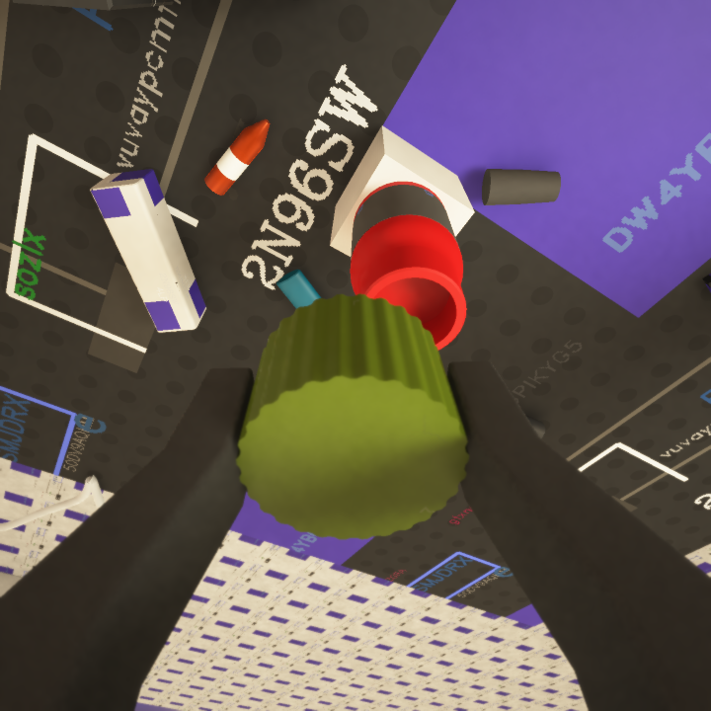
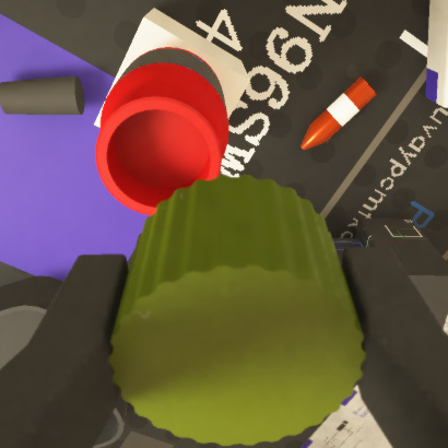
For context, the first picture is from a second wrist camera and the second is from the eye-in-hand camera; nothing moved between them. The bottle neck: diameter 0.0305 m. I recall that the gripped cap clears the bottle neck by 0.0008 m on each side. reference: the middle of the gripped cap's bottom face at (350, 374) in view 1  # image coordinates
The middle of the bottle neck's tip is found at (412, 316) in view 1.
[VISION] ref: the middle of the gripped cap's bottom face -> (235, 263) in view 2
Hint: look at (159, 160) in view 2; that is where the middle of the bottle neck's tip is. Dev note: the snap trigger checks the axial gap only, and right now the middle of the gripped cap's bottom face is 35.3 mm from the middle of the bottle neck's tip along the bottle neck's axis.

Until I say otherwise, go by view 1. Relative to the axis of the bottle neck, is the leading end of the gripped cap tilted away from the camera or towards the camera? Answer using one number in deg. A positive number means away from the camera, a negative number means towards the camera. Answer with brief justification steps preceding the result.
Leading end at (350, 374)
20 mm back along its center line: (352, 441)
If it were straight, that would be at (347, 448)
The difference has a component of 6.6 px towards the camera
At about 3.77 px/mm, that's 6.6 / 3.77 = 1.8 mm
Its tail end leans asin(1.8 / 20) = 5° that way, so its leading end points away from the camera
Final answer: +5

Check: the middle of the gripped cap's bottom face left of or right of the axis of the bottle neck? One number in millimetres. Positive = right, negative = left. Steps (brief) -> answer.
Leading end at (350, 374), bottle neck at (412, 316)
Gap along the axis ≈ 35.3 mm
Pushed straight on, it lands at (354, 289)
Its miss has a component of 56.0 px left
Scale that way ≈ 3.62 px/mm
Offset = 56.0 / 3.62 = 15.5 mm
Final answer: -15.5

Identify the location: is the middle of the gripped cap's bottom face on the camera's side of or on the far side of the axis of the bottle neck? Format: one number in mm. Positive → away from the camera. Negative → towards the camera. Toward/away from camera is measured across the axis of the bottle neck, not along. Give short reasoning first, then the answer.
View 1: leading end at (350, 374), bottle neck at (412, 316)
View 2: leading end at (235, 263), bottle neck at (159, 160)
Let g be the gap along the axis, d the offset away from view 1's camera, and s the offset to the right in view 1
s ≈ -15.5 mm
In view 1 it looks 10.3 mm out along the axis: 0.56 g + 0.82 d + 0.09 s = 10.3
In view 2 it looks 15.7 mm out along the axis: 0.34 g - 0.88 d + 0.33 s = 15.7
Solving: g = 35.5 mm, d = -10.0 mm
Final answer: -10.0
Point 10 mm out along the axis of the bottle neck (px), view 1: (414, 337)
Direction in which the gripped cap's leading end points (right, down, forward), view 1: [-0.02, -0.55, 0.83]
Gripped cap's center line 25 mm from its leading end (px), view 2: (237, 361)
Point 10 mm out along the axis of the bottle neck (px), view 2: (155, 175)
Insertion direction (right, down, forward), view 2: [-0.07, -0.47, 0.88]
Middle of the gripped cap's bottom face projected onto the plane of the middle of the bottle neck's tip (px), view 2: (226, 192)
